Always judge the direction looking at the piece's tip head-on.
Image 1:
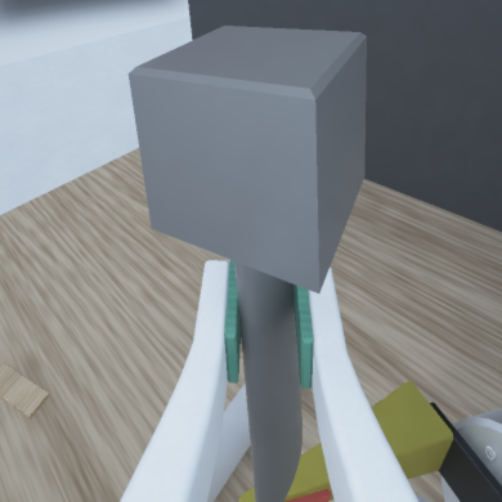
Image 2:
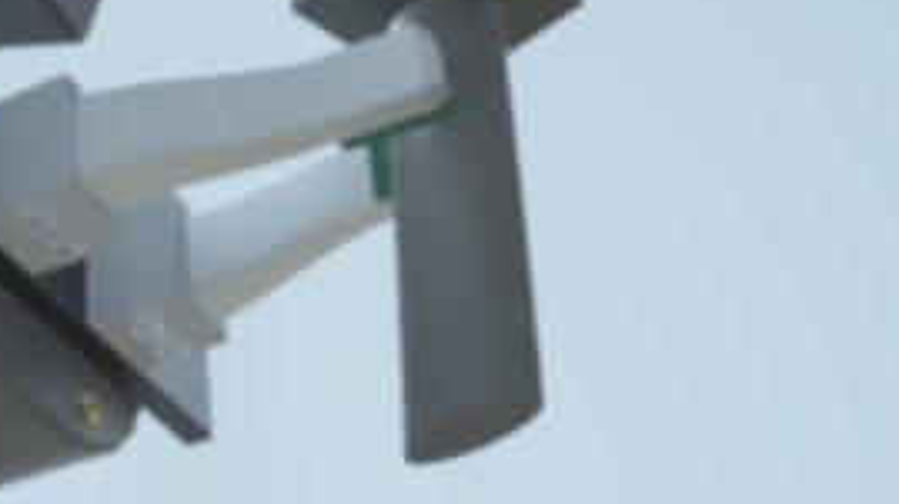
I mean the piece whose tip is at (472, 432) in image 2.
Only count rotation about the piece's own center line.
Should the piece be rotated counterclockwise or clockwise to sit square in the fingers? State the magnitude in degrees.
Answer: Clockwise, 24.7 degrees
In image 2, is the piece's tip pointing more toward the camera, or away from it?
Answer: Toward
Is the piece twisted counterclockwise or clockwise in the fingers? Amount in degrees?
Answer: Counterclockwise, 24.7 degrees
